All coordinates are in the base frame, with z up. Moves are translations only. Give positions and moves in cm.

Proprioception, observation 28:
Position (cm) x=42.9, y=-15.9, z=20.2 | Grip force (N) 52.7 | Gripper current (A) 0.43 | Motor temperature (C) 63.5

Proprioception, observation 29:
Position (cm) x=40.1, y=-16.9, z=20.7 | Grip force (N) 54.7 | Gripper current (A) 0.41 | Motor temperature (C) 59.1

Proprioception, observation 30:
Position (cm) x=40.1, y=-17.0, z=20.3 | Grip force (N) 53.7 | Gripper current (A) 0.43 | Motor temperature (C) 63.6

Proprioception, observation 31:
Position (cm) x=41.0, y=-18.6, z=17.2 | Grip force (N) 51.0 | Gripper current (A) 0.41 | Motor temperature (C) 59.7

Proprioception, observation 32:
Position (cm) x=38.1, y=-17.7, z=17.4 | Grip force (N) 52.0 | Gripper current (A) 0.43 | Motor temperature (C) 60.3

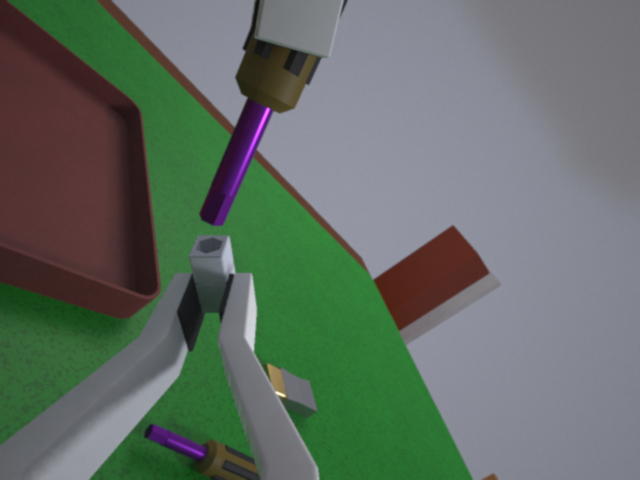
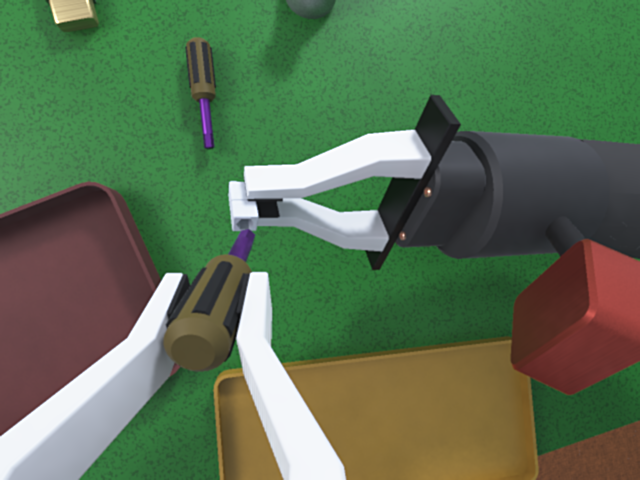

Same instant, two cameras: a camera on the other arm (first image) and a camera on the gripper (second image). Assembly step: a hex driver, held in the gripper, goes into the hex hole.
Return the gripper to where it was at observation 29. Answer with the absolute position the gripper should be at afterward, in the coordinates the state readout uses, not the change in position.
x=40.1, y=-16.9, z=20.7

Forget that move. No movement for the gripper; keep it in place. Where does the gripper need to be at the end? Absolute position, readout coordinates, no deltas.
x=38.1, y=-17.7, z=17.4
